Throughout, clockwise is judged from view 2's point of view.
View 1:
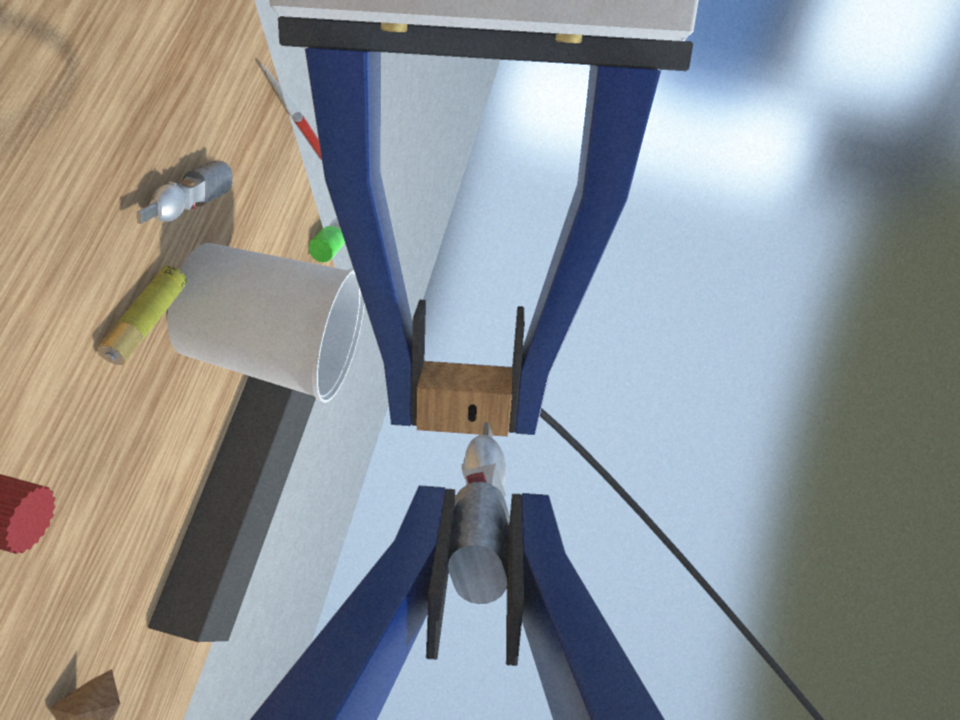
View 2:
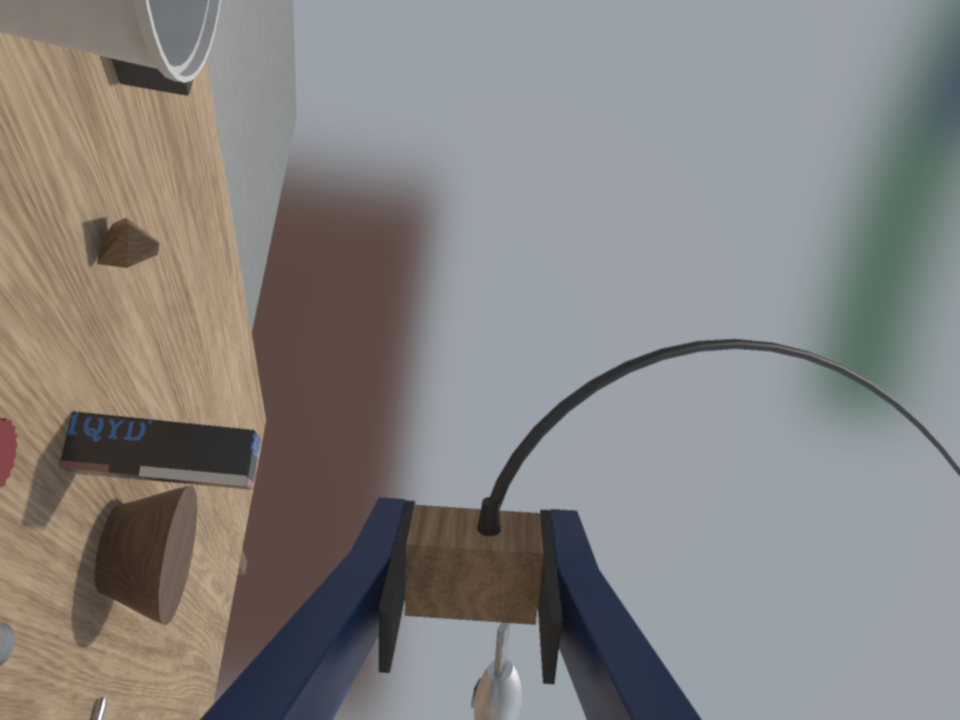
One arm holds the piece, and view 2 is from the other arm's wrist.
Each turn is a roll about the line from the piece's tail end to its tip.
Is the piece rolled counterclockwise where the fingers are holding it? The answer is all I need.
No
